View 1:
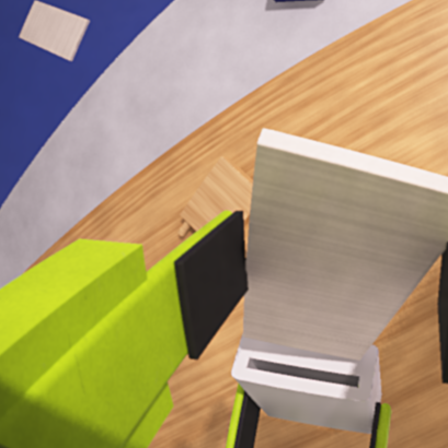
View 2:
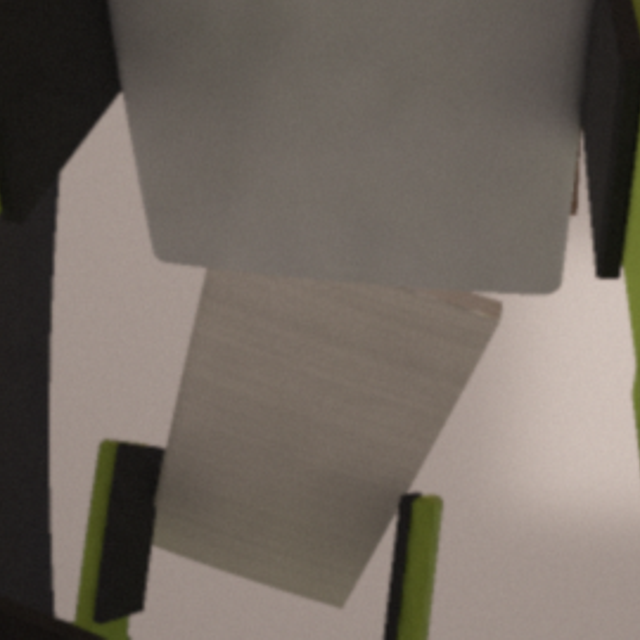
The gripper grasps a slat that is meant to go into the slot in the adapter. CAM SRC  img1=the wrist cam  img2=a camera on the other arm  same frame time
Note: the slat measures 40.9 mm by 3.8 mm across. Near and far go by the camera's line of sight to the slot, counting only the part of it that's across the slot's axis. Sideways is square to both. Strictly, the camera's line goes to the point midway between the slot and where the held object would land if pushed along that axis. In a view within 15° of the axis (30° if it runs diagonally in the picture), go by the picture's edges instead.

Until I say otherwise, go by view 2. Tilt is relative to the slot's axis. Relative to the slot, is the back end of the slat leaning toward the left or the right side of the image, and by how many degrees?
Toward the left side, 17 degrees
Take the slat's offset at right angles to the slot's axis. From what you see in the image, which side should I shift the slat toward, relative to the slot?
The left
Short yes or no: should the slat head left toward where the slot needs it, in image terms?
Yes
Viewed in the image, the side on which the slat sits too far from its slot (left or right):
Right
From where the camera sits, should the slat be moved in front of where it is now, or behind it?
in front
